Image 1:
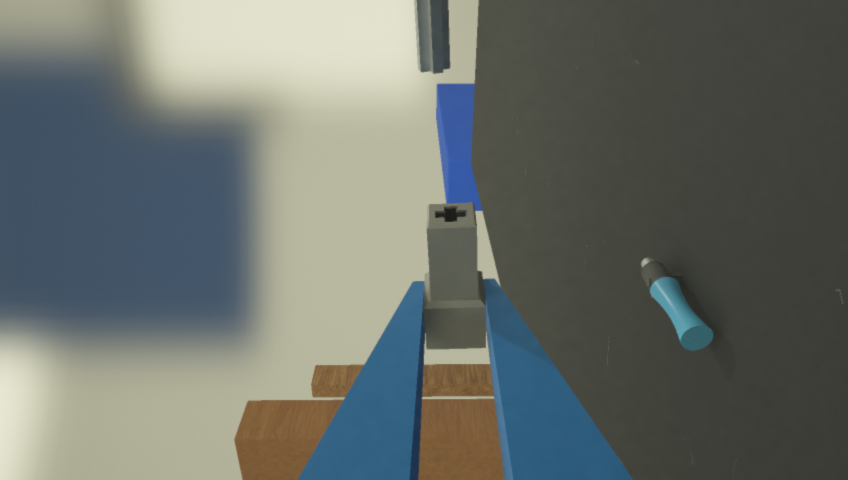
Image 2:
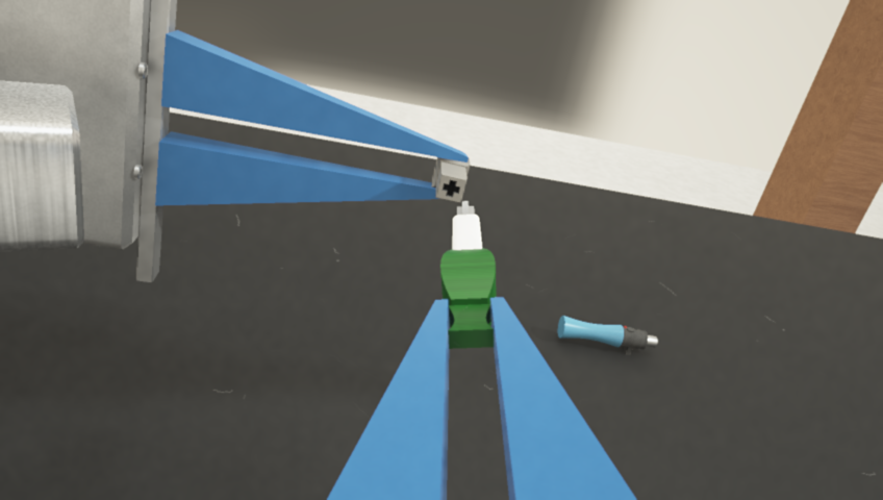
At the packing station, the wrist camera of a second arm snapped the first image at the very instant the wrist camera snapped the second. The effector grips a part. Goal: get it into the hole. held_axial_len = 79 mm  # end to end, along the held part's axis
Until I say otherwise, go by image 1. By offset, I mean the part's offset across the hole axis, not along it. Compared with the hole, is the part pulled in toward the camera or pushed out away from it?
Pushed out
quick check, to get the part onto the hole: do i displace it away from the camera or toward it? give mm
toward the camera, 4 mm
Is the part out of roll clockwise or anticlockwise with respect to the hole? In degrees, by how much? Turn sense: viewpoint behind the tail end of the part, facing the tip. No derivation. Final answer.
Anticlockwise, 16 degrees
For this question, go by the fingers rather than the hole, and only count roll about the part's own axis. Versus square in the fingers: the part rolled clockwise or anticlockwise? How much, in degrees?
0 degrees
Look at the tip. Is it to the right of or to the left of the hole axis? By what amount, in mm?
Left, 2 mm
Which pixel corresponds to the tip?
(434, 69)
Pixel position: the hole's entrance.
(451, 213)
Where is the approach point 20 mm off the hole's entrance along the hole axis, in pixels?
(447, 110)
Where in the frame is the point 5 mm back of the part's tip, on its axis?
(432, 39)
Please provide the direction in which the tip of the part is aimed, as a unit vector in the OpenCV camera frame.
[0.05, 0.84, 0.54]
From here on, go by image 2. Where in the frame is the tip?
(465, 209)
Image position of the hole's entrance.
(451, 188)
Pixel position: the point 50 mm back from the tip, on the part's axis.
(468, 275)
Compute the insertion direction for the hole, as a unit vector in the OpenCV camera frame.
[0.00, -0.38, 0.93]
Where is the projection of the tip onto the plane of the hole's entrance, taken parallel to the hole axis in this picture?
(462, 185)
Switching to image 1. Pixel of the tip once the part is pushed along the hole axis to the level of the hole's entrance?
(440, 204)
